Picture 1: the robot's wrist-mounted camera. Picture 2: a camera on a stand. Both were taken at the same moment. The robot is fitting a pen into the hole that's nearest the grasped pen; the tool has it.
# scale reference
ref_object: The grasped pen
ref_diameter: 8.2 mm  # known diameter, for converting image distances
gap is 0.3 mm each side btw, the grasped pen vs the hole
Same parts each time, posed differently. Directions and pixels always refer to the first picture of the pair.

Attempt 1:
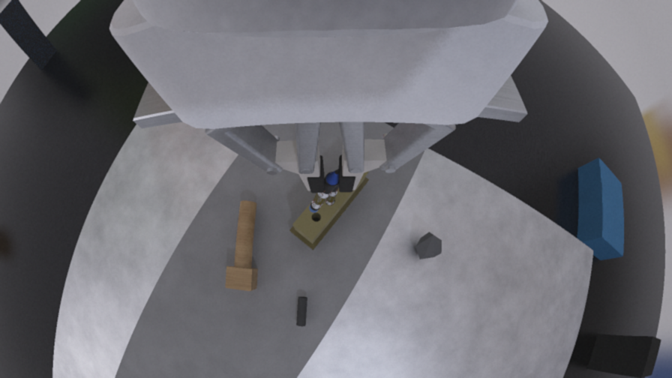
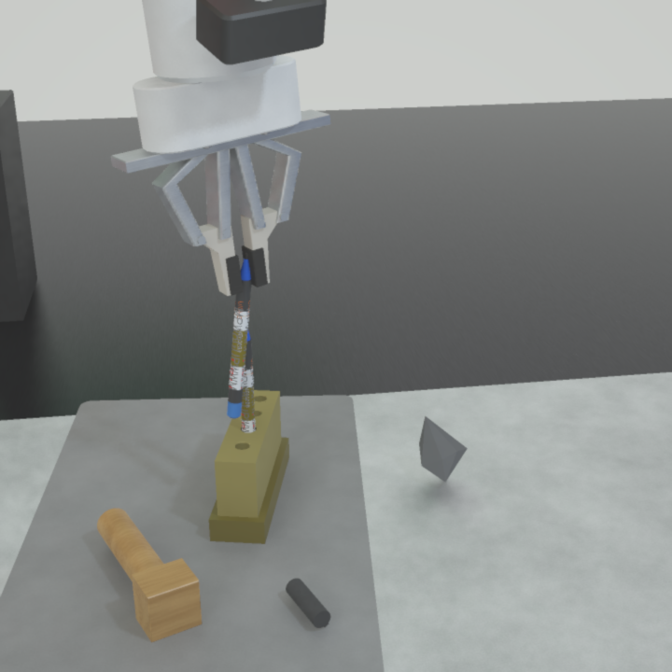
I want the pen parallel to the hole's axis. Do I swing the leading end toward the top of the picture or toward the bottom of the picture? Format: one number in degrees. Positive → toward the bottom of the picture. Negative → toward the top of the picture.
1.5
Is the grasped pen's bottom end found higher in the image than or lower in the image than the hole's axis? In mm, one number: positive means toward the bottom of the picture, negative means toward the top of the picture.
-4
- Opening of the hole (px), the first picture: x=316, y=217

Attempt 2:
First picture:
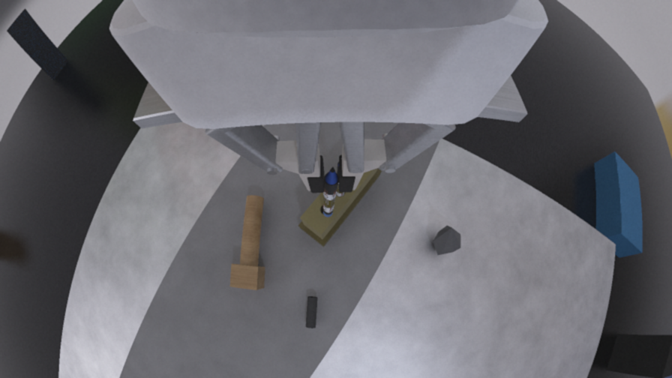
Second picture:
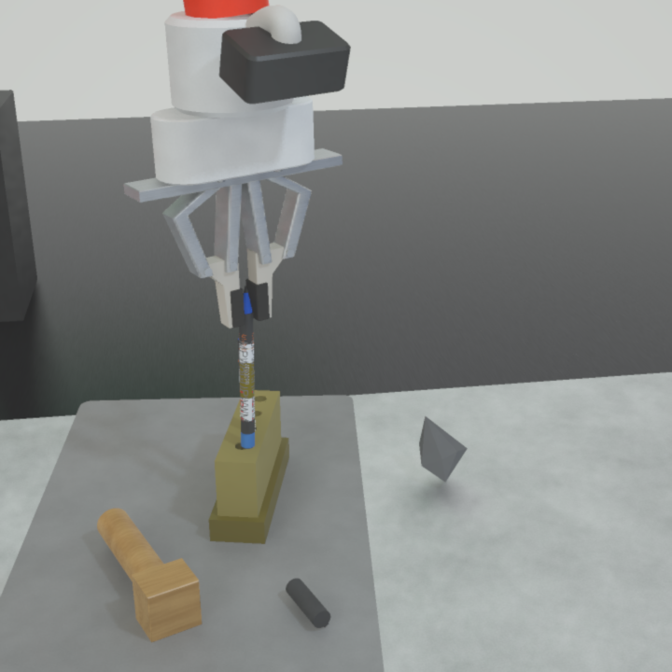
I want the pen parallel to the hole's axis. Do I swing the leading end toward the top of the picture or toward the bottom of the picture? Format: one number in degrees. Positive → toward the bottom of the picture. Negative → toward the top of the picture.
0.0
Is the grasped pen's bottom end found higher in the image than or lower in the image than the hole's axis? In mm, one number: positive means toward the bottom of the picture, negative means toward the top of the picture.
3
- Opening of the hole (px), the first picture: x=325, y=209

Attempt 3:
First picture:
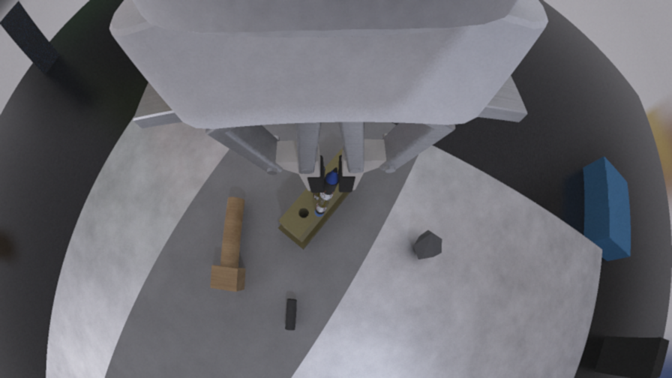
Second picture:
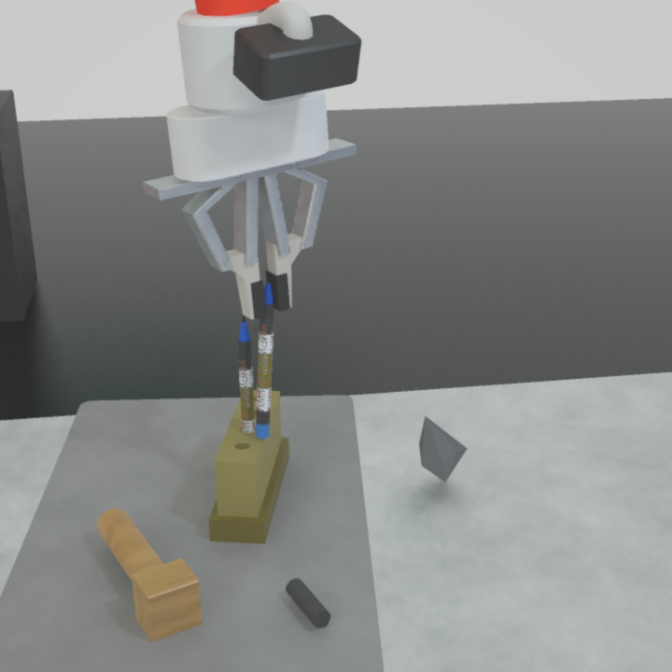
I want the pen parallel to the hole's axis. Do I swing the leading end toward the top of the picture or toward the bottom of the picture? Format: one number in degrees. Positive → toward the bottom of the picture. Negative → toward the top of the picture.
0.0
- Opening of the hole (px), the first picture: x=303, y=212

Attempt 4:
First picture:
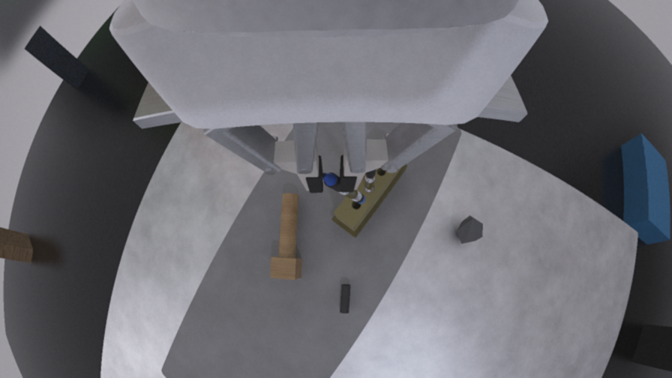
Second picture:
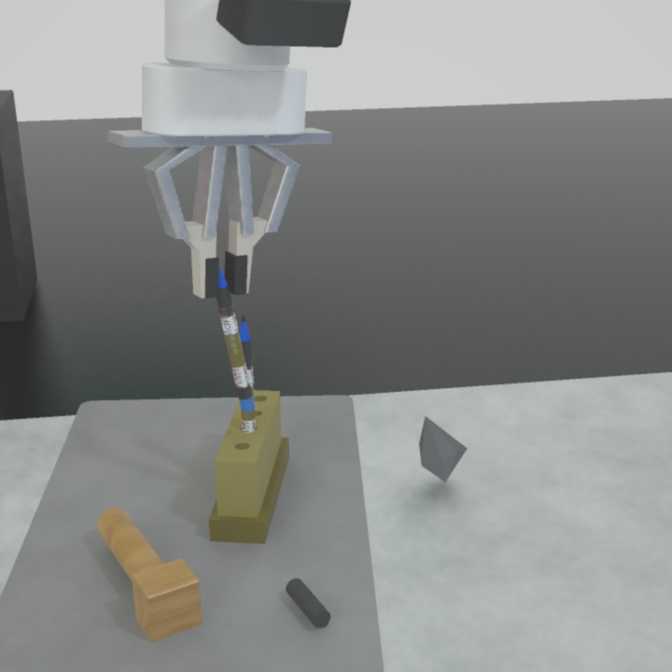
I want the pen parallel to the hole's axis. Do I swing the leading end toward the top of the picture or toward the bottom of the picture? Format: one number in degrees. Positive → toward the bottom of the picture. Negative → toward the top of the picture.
5.1
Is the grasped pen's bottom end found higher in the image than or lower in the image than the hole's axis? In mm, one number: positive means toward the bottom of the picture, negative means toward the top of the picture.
0
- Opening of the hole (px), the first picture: x=356, y=204

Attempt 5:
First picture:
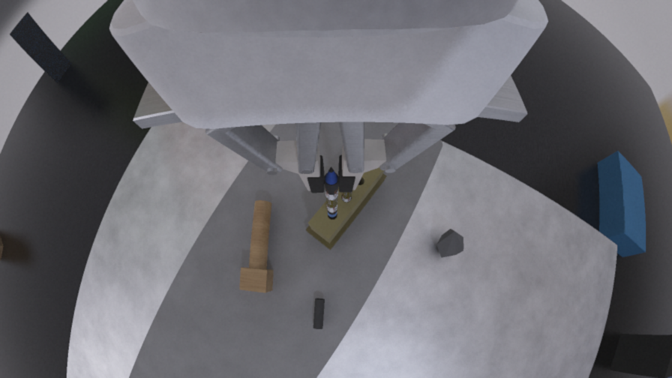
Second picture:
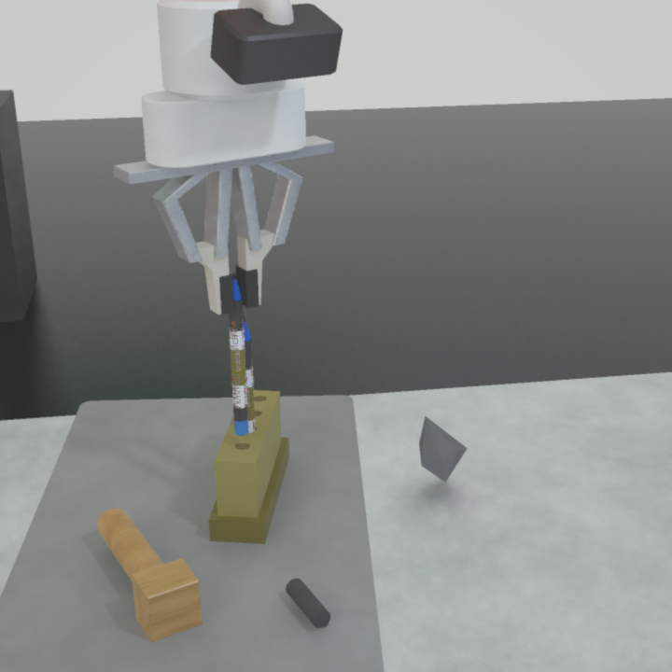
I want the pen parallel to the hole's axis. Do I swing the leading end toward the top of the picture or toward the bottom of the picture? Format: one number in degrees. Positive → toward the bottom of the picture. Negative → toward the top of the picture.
0.0
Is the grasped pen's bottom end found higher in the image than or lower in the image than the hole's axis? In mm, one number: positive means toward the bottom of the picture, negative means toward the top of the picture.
0
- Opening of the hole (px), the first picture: x=332, y=214

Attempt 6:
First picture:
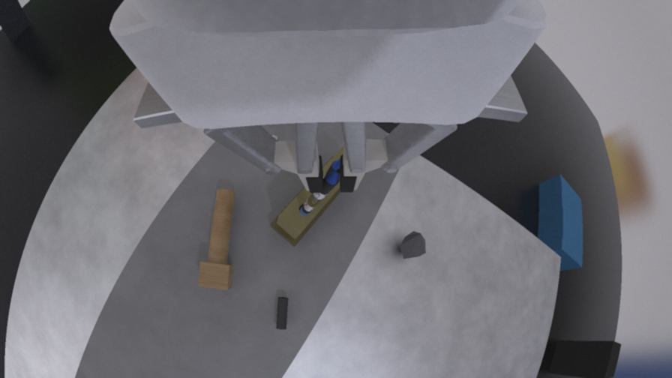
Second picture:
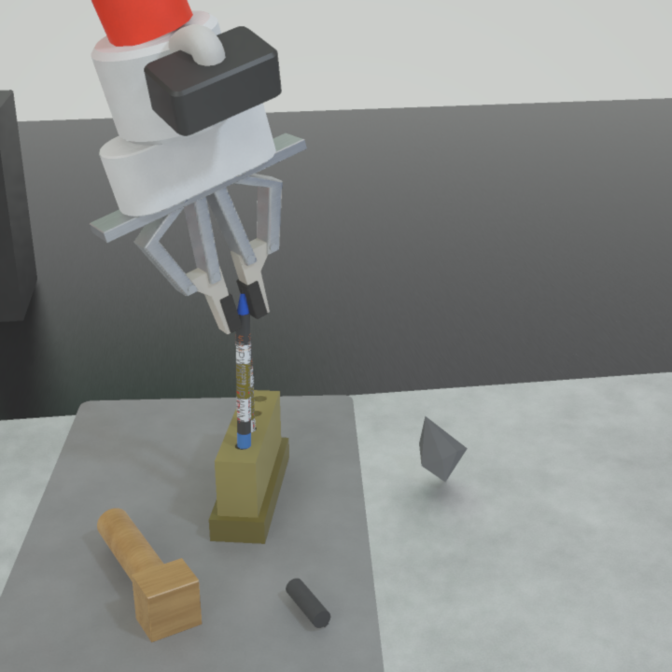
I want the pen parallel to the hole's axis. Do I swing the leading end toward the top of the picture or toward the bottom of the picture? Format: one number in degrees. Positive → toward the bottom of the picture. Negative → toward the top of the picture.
0.8
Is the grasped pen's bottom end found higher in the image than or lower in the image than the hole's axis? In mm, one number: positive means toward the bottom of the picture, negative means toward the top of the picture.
2
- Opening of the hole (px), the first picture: x=304, y=208
